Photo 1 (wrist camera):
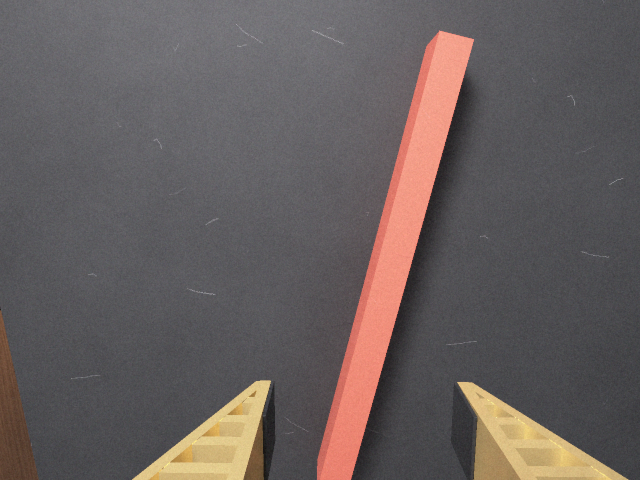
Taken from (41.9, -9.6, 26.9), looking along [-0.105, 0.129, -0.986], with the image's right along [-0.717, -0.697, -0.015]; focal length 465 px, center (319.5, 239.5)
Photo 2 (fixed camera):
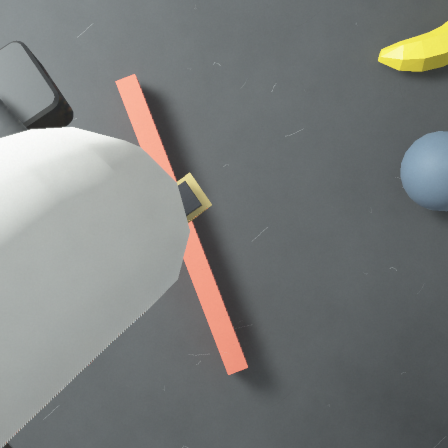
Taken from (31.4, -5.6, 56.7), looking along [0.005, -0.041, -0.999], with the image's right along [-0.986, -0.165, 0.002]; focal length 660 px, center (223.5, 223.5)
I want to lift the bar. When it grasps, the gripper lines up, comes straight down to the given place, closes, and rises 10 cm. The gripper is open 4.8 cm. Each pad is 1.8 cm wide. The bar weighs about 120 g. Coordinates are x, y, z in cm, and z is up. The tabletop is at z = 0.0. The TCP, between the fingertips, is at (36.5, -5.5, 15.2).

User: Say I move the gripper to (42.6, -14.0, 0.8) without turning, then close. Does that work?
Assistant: No
